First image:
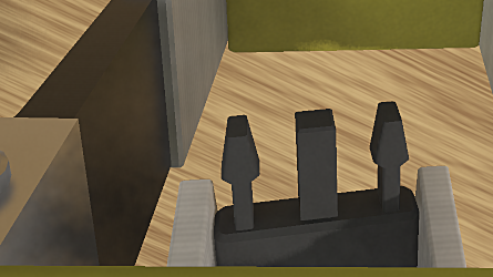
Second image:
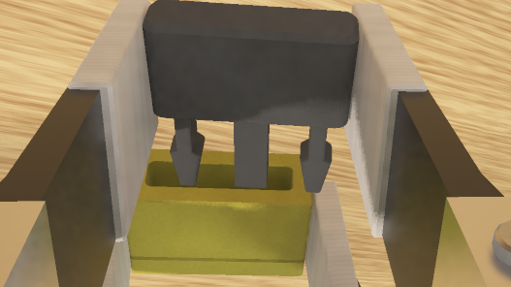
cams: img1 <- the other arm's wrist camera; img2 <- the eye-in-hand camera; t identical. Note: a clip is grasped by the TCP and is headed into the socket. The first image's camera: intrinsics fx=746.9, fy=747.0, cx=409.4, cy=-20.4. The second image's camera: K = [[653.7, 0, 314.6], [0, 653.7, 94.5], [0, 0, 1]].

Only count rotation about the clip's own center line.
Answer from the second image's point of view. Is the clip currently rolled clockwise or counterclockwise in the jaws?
Clockwise
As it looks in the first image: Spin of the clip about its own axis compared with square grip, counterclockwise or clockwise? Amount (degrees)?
5 deg counterclockwise
